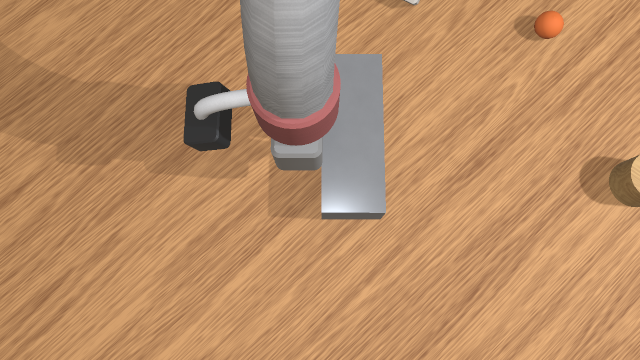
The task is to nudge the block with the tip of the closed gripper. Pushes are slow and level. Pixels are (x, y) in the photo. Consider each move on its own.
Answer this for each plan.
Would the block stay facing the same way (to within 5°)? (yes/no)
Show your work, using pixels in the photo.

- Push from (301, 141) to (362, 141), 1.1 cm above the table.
Center of mass: (351, 137)
The line of the push goes through the center of mass.
That leaves almost no lever to turn it.
Answer: yes

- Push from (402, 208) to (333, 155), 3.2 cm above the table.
Center of mass: (351, 137)
Looking along the push, its line passes 2.8 cm left of the center of mass.
Pushing on the left turns it clockwise.
Answer: no

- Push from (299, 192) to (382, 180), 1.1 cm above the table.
Center of mass: (351, 137)
Looking along the push, its line passes 4.7 cm right of the center of mass.
Pushing on the right turns it counterclockwise.
Answer: no

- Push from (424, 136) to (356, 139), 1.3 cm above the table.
Center of mass: (351, 137)
Looking along the push, its line passes 0.2 cm right of the center of mass.
That leaves almost no lever to turn it.
Answer: yes
